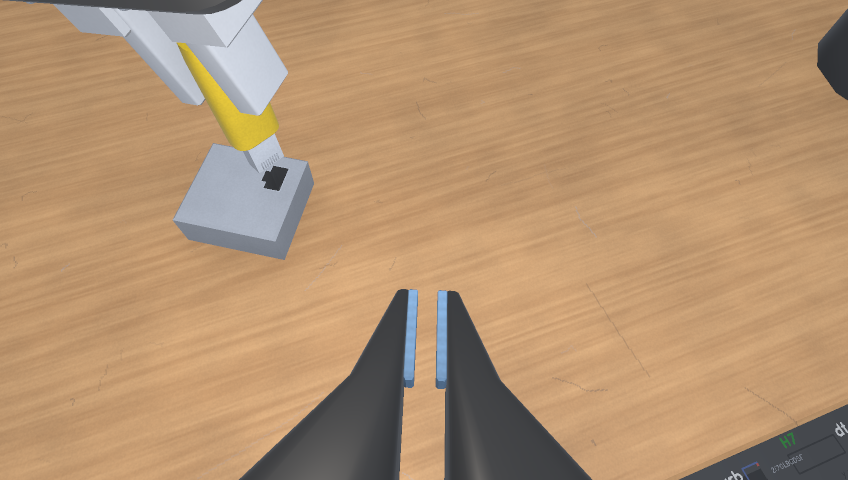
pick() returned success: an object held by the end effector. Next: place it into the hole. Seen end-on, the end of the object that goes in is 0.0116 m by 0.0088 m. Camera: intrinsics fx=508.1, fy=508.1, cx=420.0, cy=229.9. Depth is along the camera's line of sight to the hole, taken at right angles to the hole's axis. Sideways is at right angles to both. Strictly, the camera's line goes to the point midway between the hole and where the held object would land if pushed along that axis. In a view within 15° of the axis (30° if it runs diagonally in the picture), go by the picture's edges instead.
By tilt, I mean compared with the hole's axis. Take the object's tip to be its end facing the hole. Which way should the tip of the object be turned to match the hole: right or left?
Left

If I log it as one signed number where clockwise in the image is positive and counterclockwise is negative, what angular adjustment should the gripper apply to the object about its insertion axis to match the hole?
-33°

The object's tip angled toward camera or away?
toward

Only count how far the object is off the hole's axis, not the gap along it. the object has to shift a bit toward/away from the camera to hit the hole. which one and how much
away, 11.9 mm

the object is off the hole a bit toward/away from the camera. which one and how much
toward, 11.9 mm

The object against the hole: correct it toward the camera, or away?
away
